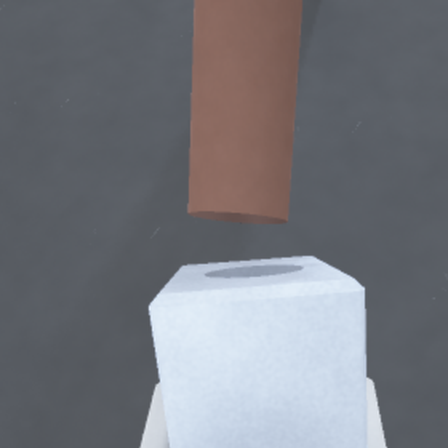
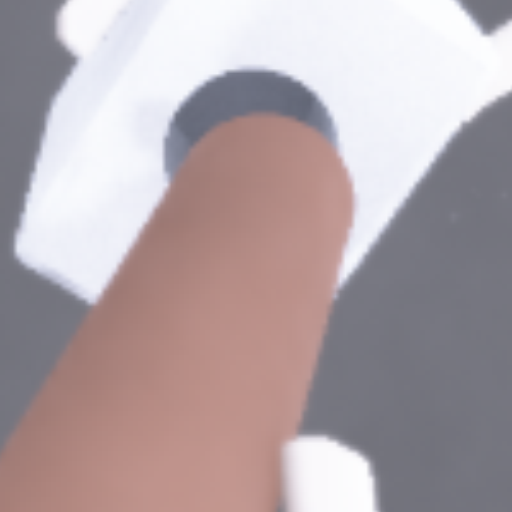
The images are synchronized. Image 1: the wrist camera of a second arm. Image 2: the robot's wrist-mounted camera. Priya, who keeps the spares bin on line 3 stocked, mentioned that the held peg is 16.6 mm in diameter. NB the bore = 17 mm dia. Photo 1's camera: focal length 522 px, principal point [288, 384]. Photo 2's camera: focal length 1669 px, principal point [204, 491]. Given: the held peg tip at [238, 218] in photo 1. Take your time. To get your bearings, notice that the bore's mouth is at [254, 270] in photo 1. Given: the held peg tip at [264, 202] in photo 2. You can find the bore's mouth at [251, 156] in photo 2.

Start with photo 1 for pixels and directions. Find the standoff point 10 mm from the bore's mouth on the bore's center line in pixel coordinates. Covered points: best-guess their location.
[248, 209]
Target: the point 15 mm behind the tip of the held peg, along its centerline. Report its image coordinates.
[243, 121]
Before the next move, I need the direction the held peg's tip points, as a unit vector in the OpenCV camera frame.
[-0.07, 0.98, 0.21]
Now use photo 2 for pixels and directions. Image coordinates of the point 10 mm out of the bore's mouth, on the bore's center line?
[256, 186]
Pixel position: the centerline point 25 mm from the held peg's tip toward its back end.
[224, 296]
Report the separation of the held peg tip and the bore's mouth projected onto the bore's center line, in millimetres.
8.7
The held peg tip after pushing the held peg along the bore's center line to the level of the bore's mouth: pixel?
[260, 176]
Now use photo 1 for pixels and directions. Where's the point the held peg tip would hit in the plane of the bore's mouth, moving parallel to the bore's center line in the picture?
[243, 270]
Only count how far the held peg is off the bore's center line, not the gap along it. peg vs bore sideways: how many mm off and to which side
1.8 mm, left
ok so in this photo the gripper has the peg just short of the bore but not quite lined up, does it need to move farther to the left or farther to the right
farther to the right
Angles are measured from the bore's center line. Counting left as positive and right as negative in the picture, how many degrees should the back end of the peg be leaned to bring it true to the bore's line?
8.2°
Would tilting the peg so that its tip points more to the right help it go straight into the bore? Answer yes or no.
yes
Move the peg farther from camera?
No
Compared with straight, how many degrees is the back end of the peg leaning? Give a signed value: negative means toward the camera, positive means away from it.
+6.1°
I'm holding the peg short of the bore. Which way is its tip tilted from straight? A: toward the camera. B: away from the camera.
A
